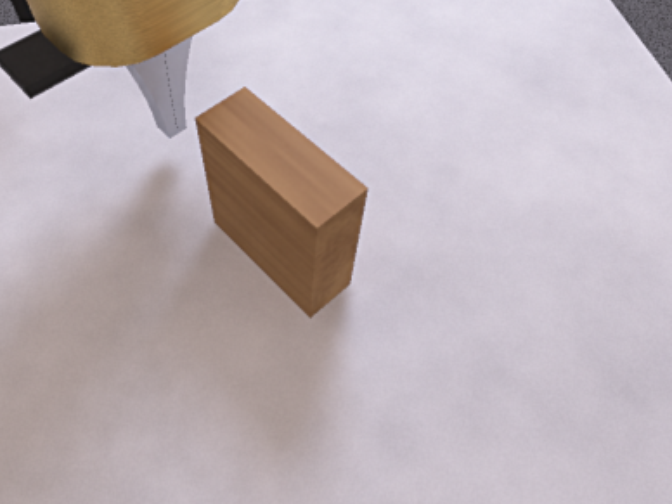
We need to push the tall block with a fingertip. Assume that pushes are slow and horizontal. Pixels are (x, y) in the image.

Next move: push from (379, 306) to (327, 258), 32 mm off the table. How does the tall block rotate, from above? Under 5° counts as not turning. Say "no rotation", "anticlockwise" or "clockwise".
no rotation
